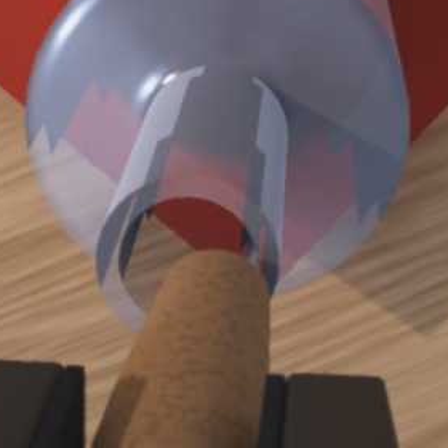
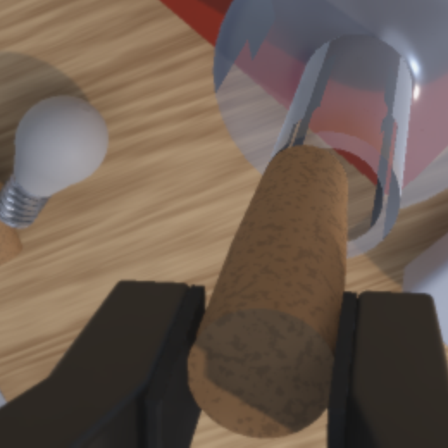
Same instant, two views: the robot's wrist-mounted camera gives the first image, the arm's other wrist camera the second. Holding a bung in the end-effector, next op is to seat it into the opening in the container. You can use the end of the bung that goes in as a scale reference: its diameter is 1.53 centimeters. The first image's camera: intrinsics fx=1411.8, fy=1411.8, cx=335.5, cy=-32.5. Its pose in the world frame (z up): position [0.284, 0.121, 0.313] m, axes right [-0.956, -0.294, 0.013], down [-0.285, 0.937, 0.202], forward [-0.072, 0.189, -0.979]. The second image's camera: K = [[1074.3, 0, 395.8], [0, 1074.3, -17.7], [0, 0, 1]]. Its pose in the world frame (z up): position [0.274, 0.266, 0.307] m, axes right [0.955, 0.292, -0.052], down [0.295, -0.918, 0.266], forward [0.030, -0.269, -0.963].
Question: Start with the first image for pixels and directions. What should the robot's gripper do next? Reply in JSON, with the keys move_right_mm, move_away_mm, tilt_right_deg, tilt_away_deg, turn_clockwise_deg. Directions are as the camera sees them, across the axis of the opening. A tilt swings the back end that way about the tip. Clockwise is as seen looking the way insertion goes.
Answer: {"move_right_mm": -4.0, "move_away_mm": -2.7, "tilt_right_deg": 2, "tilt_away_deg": 0, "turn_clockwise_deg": 0}
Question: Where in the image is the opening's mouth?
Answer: [187, 262]
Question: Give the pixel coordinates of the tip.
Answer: [215, 301]
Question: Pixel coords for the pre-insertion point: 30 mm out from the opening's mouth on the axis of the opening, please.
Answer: [159, 390]
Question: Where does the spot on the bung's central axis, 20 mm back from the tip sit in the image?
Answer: [195, 386]
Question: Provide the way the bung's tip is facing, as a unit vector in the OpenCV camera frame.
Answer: [0.02, -0.20, 0.98]
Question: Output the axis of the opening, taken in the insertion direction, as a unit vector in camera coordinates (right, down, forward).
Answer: [-0.01, -0.20, 0.98]
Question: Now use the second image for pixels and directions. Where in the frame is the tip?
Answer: [305, 184]
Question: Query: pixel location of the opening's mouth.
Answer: [330, 196]
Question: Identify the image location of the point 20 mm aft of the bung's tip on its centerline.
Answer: [289, 252]
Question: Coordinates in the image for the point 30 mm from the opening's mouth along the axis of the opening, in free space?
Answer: [303, 306]
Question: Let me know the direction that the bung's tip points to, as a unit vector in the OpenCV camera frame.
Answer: [0.02, -0.27, 0.96]
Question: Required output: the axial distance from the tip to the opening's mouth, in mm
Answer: 3.0
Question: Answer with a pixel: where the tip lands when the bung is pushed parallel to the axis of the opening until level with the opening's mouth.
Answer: [307, 175]
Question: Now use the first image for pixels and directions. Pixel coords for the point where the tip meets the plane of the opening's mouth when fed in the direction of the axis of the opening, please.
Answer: [217, 290]
